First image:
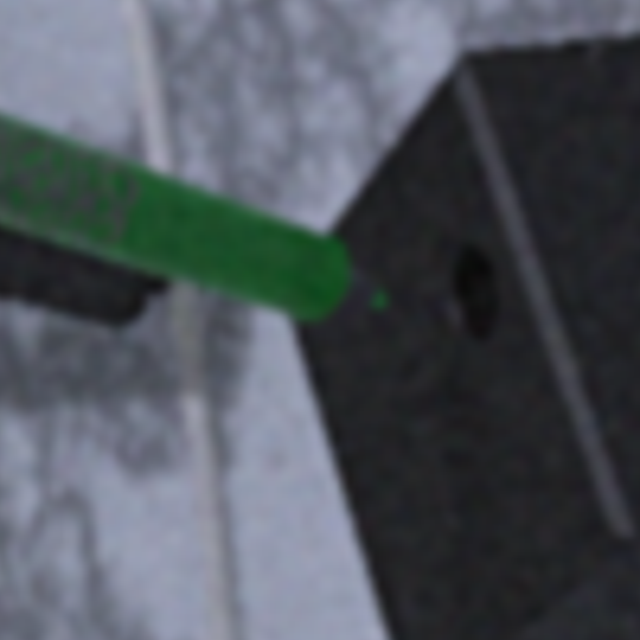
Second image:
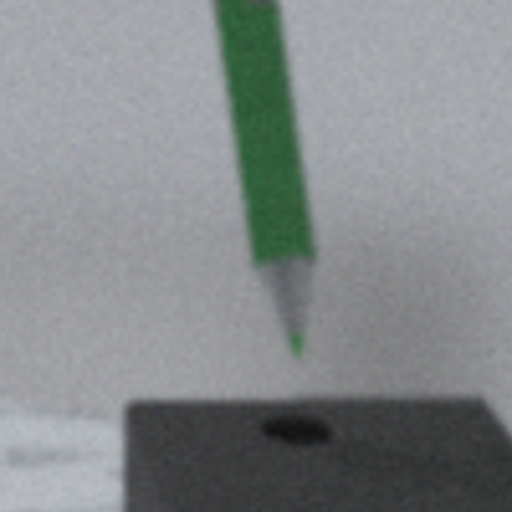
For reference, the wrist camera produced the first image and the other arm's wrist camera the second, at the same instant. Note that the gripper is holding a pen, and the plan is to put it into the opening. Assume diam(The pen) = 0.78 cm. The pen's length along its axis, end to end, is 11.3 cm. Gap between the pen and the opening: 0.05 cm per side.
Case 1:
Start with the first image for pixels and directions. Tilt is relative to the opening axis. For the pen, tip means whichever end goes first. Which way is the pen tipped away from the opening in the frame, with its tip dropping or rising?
dropping

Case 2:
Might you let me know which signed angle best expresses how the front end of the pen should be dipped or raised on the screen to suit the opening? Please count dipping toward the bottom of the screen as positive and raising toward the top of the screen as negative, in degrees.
-15.7°

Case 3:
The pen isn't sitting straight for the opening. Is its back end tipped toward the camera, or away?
Toward

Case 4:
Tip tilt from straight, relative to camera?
30.4° away from the camera.

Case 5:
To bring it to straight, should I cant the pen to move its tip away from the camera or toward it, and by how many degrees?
Tip toward the camera, 30.4°
